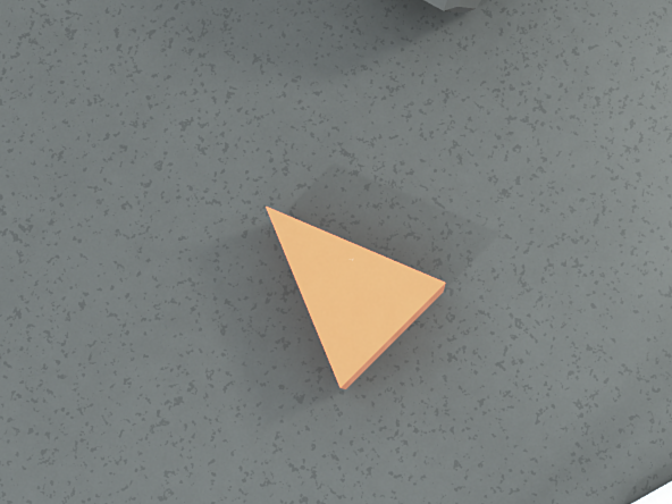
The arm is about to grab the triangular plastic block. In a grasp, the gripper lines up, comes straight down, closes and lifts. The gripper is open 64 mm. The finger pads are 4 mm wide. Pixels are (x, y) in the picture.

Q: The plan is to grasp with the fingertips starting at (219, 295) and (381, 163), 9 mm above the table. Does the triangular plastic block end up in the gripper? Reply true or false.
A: true
